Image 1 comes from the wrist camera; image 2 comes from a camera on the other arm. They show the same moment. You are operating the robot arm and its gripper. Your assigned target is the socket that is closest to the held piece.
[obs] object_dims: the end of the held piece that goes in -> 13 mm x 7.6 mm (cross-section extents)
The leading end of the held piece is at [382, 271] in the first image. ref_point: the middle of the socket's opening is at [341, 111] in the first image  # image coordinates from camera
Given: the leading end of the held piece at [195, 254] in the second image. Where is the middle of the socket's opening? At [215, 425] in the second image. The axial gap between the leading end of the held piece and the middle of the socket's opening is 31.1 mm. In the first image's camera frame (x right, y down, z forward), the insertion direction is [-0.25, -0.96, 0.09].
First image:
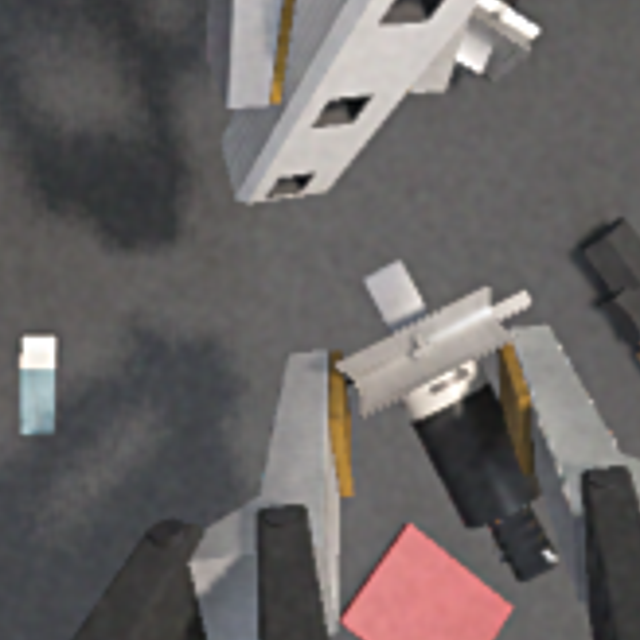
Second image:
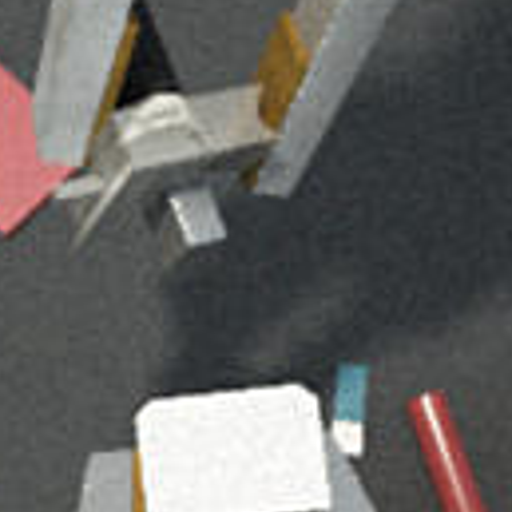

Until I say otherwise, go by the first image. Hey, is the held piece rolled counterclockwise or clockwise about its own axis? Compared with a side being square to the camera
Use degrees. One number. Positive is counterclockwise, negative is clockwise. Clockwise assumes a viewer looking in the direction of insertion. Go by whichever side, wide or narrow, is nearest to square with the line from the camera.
-1
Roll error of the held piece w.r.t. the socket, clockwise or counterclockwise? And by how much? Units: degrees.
Counterclockwise, 22 degrees
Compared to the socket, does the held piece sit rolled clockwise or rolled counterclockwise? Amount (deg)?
Counterclockwise, 22 degrees
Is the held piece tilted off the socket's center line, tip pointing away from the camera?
No
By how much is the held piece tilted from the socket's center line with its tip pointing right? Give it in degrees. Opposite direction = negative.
-13
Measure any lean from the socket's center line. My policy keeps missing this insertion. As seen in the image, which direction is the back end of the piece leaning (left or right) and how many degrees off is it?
Right, 13 degrees
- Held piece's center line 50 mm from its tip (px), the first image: [507, 512]
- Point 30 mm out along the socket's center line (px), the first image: [381, 265]
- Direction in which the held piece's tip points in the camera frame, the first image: [-0.46, -0.89, -0.01]
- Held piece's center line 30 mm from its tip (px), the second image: [136, 102]
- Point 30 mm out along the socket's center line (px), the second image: [196, 260]
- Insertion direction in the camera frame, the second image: [0.12, 0.99, -0.06]
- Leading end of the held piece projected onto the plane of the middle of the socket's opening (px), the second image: [215, 425]
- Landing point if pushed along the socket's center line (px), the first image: [341, 112]
